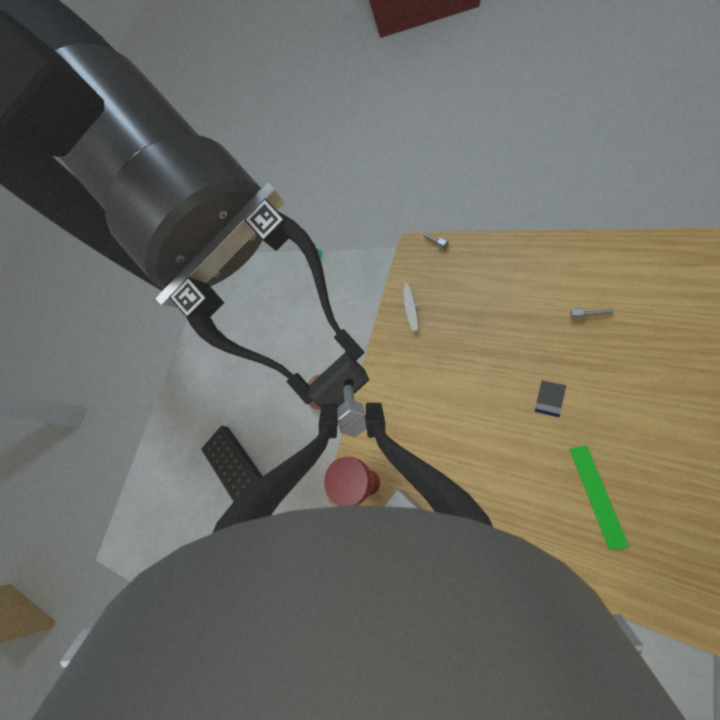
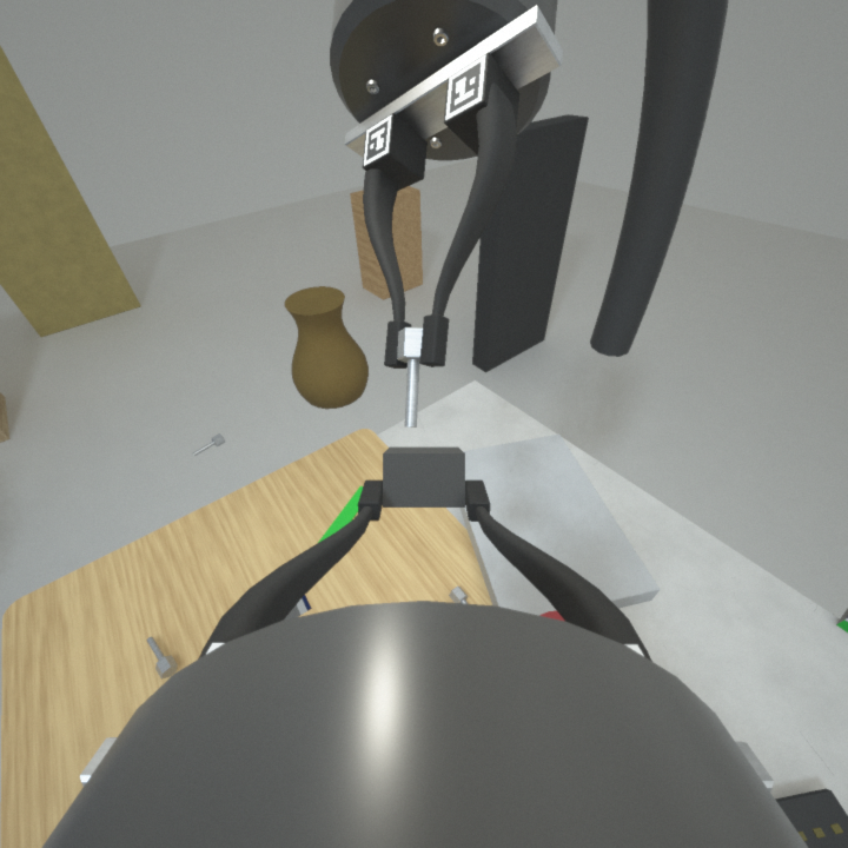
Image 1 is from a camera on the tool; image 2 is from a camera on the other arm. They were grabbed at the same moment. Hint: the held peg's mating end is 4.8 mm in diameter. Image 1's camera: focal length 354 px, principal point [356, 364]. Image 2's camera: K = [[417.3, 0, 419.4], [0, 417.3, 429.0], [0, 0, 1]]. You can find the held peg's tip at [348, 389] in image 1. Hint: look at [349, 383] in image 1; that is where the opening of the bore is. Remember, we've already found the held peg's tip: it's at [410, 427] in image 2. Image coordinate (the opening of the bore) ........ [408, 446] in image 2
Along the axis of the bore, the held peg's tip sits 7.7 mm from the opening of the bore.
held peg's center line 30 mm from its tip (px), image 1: [351, 415]
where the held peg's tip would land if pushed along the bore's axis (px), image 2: [410, 446]
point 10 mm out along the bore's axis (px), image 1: [351, 390]

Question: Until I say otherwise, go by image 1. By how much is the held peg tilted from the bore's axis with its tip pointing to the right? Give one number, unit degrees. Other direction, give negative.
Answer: 2

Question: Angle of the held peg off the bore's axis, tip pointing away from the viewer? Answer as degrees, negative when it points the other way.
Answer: -1
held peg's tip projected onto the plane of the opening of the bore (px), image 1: [346, 384]
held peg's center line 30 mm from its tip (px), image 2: [414, 350]
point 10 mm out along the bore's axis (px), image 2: [408, 421]
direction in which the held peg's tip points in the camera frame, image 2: [-0.05, 1.00, -0.04]
